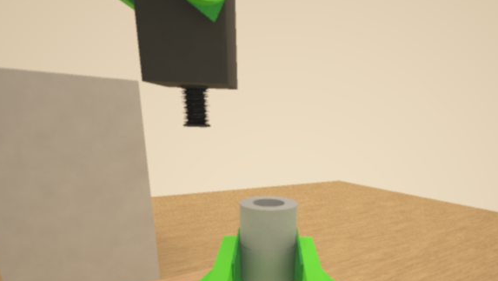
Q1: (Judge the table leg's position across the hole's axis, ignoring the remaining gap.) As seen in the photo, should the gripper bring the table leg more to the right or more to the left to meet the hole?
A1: It should bring it more to the right.

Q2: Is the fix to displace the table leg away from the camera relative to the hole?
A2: No
